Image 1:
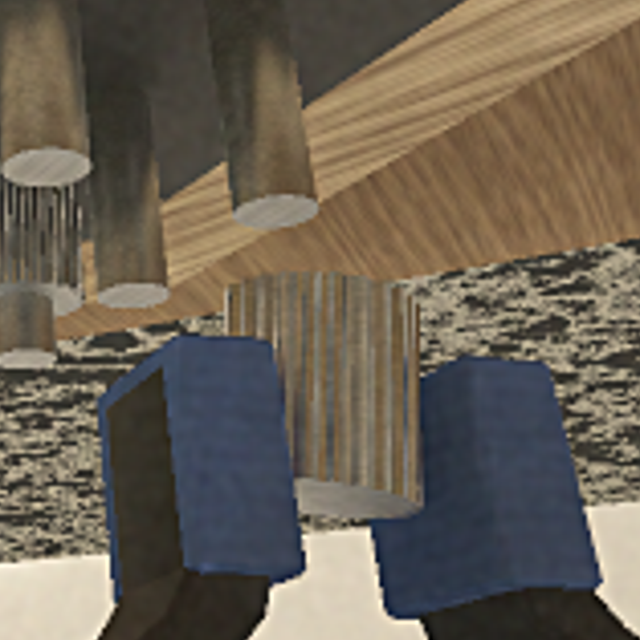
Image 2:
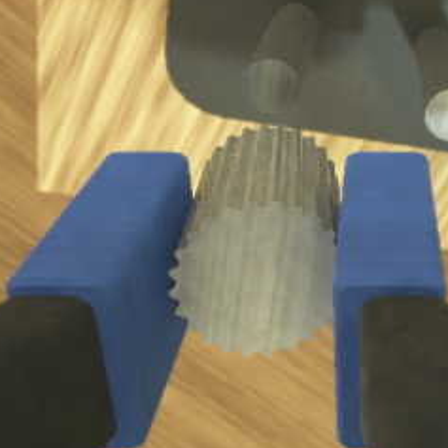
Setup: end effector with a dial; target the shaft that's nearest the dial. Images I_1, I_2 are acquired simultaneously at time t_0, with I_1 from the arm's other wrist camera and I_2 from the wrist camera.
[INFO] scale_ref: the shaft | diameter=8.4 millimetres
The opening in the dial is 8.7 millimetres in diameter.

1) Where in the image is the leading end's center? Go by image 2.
(270, 186)
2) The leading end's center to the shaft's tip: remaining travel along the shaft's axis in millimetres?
12.4 mm
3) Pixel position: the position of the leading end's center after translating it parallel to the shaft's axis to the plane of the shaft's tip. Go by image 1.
(299, 178)
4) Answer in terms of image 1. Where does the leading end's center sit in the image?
(319, 300)
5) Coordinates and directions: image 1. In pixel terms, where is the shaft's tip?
(275, 212)
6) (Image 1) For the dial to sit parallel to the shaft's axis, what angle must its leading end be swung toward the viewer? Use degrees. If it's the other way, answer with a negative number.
-0.7
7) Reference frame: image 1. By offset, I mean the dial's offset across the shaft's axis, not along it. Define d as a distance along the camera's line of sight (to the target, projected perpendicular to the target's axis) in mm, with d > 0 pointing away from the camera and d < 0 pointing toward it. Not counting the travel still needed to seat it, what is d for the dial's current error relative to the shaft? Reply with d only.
-7.5
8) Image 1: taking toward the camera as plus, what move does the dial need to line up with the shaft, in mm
-7.5 mm
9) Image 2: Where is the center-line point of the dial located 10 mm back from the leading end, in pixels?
(265, 233)
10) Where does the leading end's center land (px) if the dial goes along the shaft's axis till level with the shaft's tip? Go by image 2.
(285, 135)
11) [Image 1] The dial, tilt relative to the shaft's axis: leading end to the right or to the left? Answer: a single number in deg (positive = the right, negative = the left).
9.2
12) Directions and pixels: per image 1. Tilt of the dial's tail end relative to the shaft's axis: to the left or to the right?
left
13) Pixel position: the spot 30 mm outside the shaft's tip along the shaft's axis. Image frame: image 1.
(321, 514)
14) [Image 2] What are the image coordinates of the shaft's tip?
(270, 86)
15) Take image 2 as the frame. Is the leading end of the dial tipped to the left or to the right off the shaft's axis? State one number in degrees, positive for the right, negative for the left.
-5.2
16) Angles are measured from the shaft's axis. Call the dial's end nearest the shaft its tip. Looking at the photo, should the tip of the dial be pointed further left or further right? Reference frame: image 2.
It should be pointed further right.
